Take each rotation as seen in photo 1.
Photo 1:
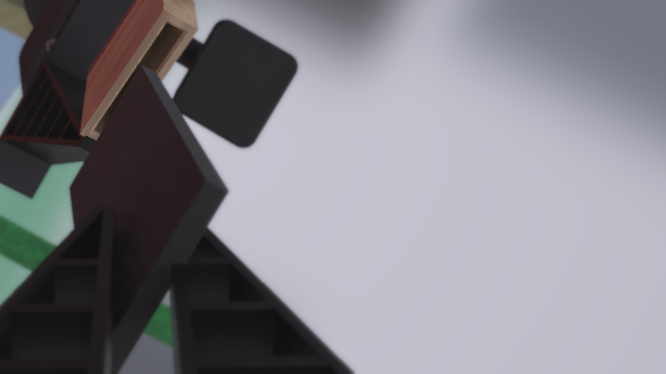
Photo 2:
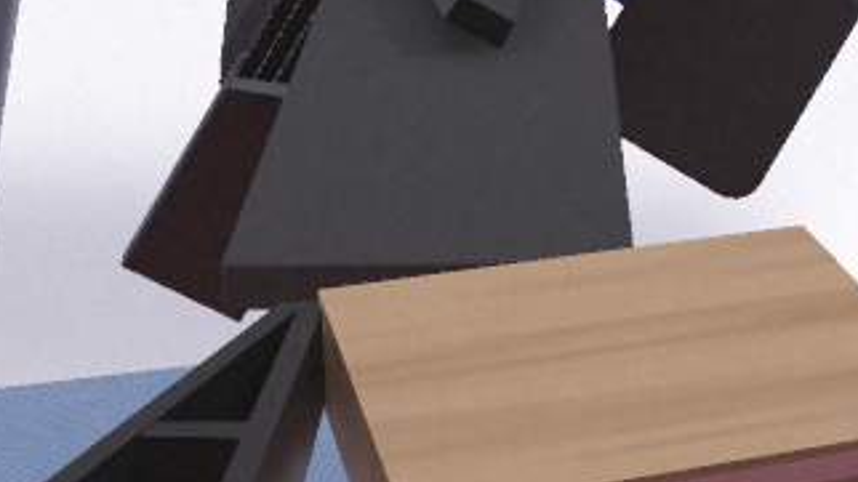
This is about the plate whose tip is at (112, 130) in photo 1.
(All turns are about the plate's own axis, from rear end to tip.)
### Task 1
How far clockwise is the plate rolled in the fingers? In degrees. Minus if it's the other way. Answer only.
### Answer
30.8
